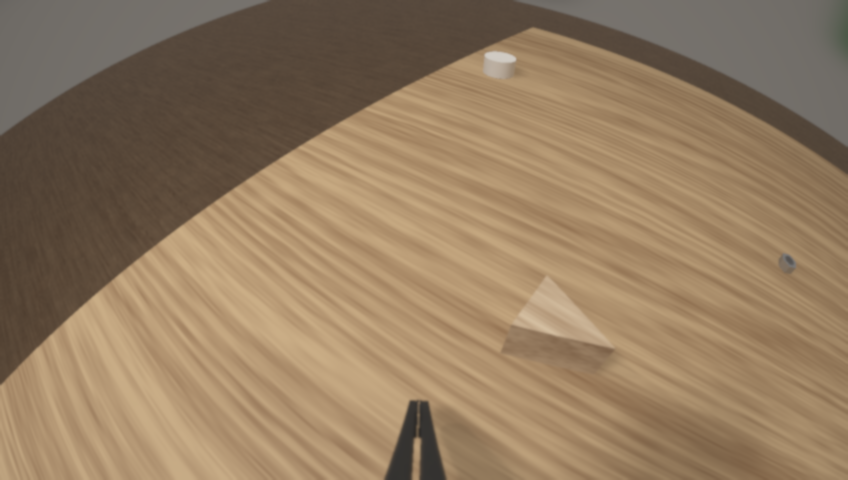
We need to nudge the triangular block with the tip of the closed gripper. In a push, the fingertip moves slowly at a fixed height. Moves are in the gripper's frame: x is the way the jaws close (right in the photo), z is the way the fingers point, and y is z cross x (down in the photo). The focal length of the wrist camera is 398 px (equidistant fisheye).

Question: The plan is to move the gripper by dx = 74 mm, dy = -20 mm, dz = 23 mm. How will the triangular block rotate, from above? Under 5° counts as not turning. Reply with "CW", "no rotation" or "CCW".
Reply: CCW
